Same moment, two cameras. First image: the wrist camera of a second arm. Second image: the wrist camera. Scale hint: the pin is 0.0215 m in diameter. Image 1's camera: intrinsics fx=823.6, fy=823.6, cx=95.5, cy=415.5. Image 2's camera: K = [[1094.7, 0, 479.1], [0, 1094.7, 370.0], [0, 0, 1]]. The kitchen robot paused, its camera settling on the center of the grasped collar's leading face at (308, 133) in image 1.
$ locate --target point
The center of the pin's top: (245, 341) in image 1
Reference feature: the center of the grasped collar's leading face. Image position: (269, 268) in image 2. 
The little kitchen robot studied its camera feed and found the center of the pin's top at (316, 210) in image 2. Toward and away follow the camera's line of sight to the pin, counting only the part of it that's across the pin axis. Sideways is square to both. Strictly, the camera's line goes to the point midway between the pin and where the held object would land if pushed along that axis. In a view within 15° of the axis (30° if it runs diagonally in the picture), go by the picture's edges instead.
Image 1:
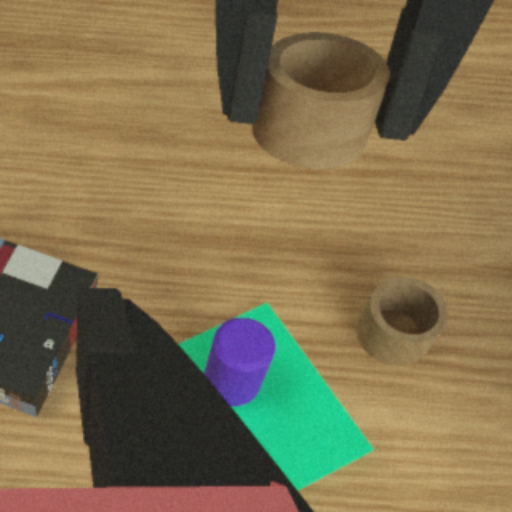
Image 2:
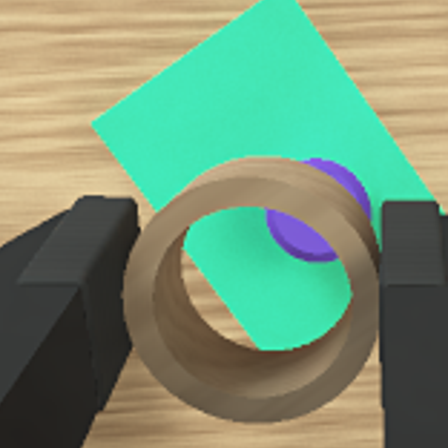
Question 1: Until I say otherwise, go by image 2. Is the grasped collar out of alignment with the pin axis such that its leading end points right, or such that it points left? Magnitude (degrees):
0 degrees

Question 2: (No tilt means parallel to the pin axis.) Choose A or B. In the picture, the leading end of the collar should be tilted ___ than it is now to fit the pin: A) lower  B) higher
A

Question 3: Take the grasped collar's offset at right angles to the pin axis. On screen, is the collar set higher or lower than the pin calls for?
lower
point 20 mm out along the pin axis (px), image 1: (256, 309)
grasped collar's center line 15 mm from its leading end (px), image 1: (323, 78)
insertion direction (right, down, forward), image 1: [-0.01, 0.42, 0.91]
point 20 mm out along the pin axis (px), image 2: (309, 209)
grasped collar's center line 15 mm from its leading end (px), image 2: (256, 297)
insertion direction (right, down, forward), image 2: [-0.08, -0.13, 0.99]
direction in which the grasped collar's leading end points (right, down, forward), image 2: [-0.08, -0.31, 0.95]
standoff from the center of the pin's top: 88 mm
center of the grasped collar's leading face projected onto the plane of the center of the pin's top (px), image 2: (316, 252)
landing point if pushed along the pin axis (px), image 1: (247, 319)

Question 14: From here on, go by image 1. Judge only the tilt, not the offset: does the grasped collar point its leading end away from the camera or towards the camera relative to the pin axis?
towards

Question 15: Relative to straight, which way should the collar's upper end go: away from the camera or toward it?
Its upper end should go toward the camera.
